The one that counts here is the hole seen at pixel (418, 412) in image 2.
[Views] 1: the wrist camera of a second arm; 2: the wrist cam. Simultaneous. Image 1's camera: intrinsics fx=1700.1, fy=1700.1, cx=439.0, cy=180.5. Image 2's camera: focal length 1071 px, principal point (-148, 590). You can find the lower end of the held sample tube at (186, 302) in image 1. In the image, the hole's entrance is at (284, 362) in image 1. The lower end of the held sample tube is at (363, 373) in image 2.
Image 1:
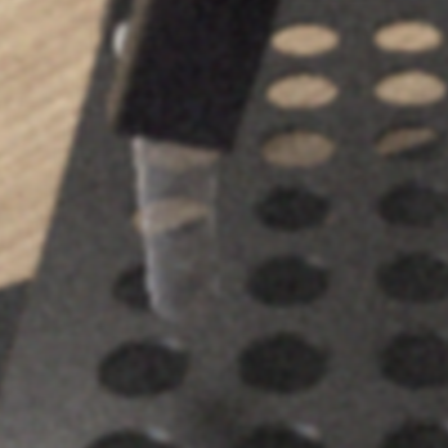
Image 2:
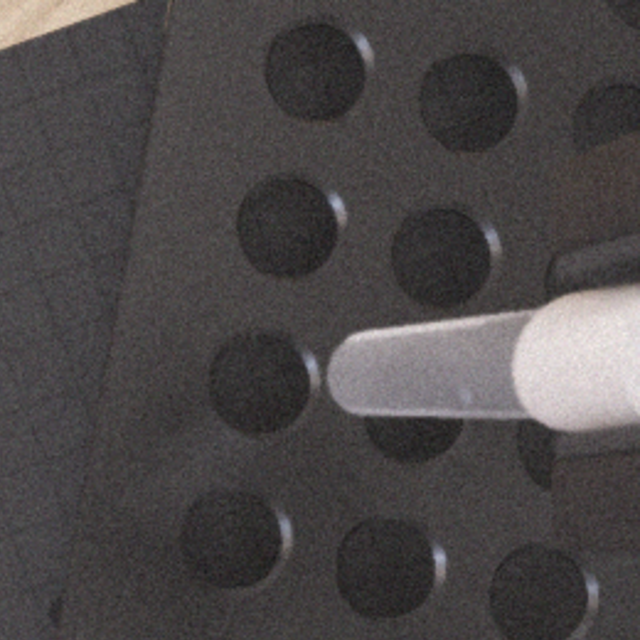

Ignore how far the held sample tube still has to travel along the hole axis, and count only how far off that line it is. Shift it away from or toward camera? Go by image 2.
Away
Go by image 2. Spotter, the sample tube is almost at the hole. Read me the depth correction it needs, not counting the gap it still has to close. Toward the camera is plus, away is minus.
-12.4 mm
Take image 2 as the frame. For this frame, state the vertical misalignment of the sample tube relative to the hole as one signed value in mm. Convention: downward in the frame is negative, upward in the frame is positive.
+7.2 mm
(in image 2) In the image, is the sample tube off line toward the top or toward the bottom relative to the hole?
Toward the top
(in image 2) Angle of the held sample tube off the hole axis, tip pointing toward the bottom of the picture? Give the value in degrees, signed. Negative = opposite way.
-9.6
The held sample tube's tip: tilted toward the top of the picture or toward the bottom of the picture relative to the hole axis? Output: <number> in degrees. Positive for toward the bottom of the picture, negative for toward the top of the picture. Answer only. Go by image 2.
-9.6
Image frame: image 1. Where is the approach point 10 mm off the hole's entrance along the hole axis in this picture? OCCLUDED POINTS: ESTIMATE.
(280, 312)
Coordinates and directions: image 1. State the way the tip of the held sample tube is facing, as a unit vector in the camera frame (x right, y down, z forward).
[-0.04, 0.74, 0.67]
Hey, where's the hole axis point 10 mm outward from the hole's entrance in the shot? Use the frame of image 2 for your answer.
(461, 399)
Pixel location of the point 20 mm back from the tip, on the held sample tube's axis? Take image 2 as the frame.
(458, 368)
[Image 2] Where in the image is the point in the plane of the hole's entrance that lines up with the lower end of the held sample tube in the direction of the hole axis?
(318, 391)
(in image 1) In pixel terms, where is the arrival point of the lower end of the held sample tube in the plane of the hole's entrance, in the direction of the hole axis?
(193, 364)
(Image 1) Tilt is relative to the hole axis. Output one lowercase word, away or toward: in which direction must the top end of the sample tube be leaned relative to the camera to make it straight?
away
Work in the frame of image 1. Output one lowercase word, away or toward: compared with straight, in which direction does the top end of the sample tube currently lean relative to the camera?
toward
